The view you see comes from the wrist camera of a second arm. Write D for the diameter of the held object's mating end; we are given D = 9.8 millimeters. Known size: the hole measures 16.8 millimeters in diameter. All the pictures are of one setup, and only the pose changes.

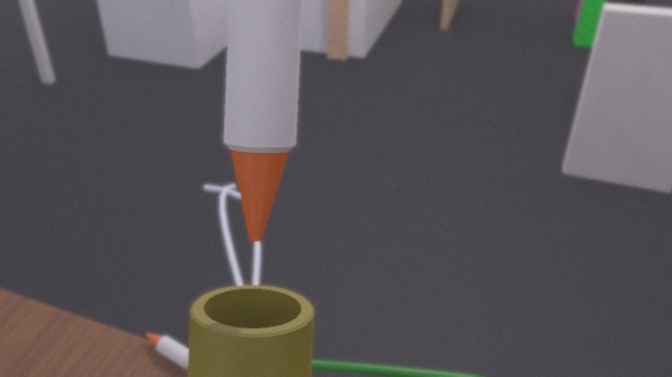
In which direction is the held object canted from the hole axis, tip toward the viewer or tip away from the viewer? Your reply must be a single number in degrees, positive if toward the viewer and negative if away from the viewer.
0
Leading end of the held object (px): (255, 240)
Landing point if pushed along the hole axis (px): (252, 306)

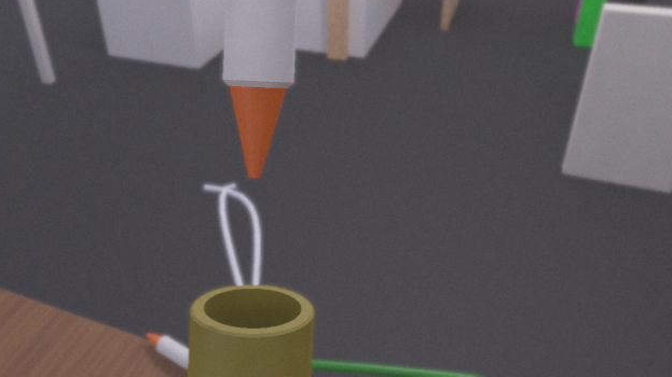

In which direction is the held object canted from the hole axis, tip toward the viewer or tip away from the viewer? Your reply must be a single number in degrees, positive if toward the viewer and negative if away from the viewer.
0
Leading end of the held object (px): (254, 177)
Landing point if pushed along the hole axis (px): (249, 302)

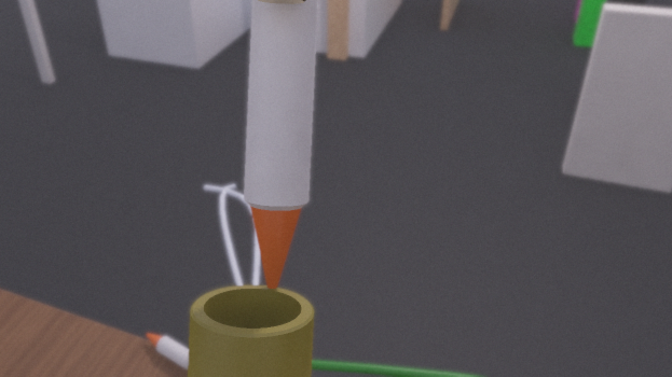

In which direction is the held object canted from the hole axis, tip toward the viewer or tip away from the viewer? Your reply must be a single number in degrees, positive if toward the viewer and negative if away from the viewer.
0
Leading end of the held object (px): (272, 286)
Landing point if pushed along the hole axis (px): (272, 287)

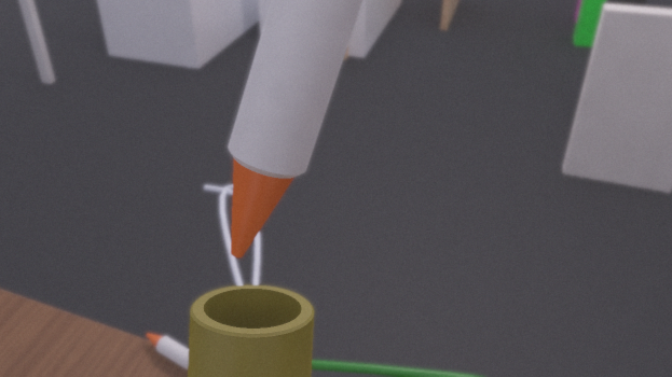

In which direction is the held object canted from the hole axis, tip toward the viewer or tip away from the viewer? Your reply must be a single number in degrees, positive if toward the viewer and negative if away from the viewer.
-12
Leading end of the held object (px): (236, 254)
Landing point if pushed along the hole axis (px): (233, 328)

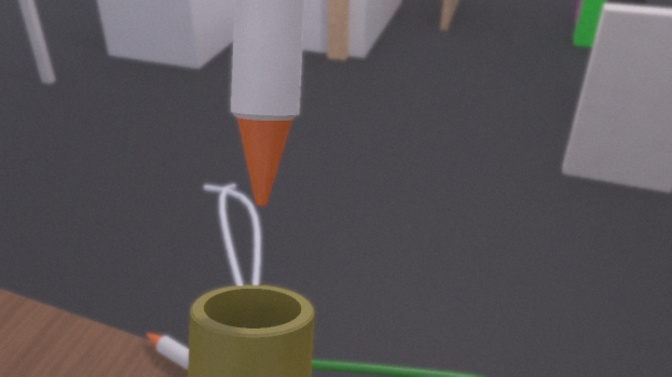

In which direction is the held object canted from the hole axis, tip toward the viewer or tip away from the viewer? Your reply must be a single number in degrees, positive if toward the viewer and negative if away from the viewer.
-2
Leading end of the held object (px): (261, 204)
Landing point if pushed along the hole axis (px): (257, 294)
